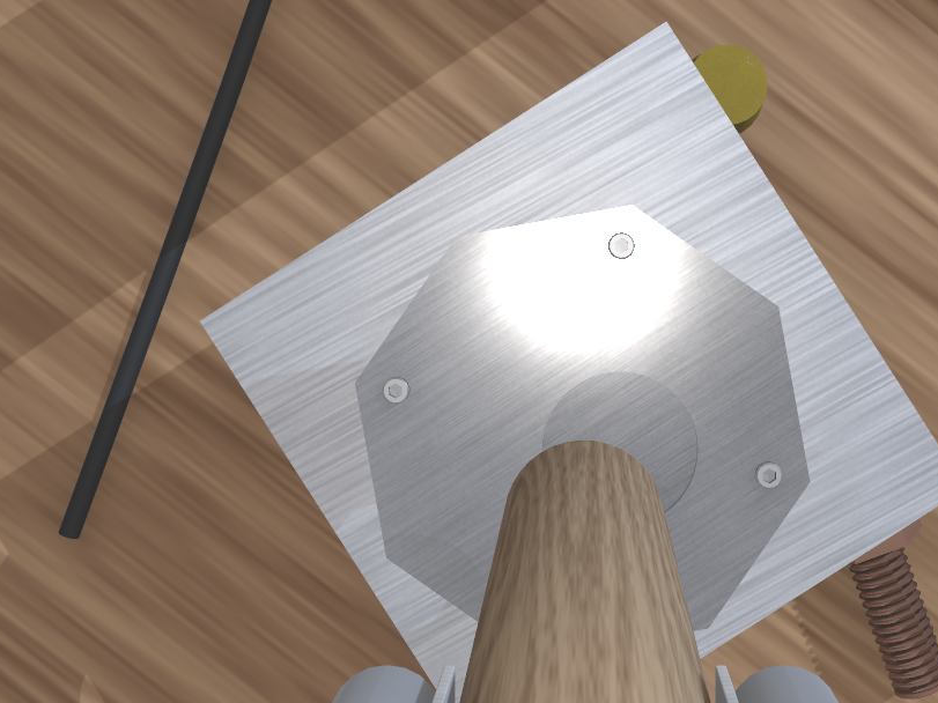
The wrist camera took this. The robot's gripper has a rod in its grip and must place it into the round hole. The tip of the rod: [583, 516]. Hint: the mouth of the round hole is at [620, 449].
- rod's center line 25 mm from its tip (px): [584, 558]
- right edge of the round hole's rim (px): [697, 449]
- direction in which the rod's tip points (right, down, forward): [0.00, -0.06, 1.00]

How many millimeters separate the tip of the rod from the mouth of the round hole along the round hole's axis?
Can't tell exactly when looking along the axis: probably 5 to 32 mm. A side view would help.
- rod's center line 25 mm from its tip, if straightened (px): [583, 548]
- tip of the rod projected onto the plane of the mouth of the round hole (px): [584, 487]

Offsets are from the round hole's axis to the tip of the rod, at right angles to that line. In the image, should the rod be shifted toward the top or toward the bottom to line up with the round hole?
Toward the top

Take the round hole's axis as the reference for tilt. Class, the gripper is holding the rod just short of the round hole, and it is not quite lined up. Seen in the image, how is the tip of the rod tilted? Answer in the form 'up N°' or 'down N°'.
up 4°

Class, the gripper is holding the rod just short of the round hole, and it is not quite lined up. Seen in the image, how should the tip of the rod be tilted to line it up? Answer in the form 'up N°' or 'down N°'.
down 4°
